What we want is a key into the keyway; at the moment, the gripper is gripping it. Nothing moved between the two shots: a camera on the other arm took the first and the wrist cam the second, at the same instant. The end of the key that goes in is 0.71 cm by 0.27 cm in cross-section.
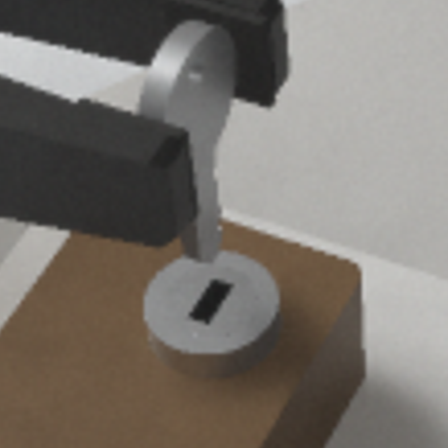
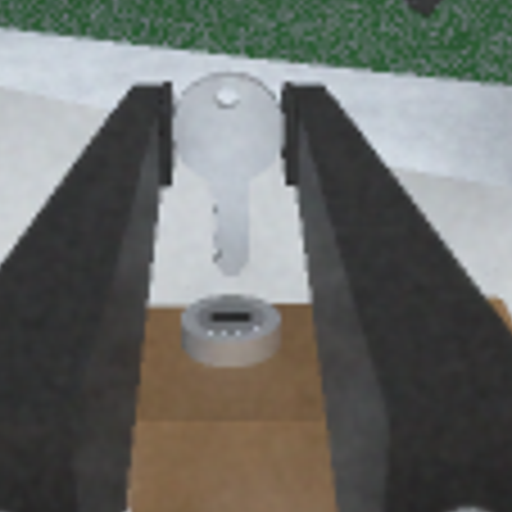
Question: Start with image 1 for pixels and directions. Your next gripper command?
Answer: It's lined up and straight, so push it straight in.
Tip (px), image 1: (206, 256)
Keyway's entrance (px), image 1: (211, 301)
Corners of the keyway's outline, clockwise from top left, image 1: (213, 278), (234, 285), (208, 324), (187, 317)
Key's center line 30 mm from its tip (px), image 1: (186, 96)
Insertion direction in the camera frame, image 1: [0.03, 0.65, 0.76]
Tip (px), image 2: (230, 273)
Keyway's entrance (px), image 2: (230, 317)
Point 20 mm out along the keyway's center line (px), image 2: (229, 222)
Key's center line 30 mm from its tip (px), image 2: (227, 122)
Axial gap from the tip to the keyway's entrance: 10 mm
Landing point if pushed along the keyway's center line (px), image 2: (230, 317)
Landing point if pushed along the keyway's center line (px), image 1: (212, 301)
